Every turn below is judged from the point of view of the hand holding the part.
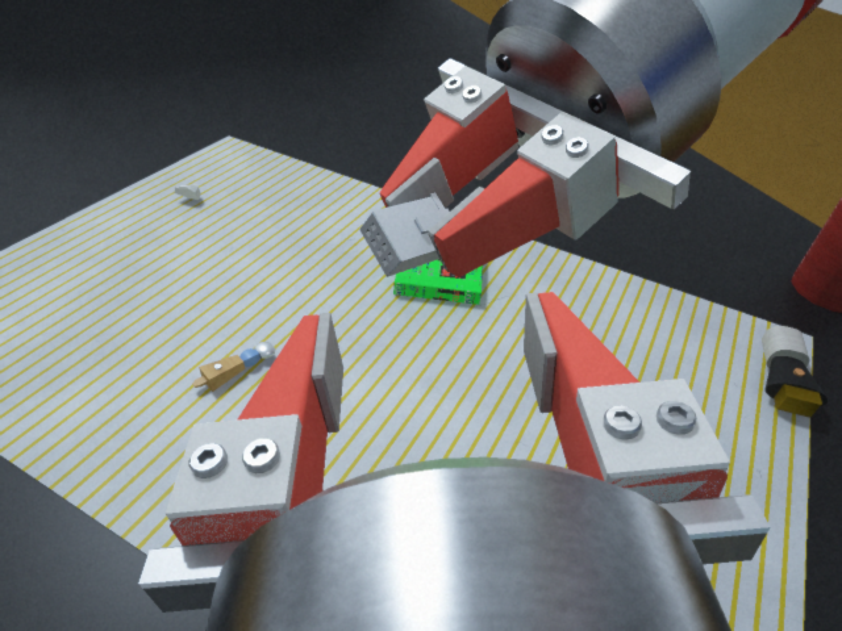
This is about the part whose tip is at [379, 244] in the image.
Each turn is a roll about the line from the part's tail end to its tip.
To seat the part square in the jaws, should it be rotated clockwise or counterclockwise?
Clockwise
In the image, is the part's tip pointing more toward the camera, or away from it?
Toward
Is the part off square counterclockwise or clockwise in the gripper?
Counterclockwise
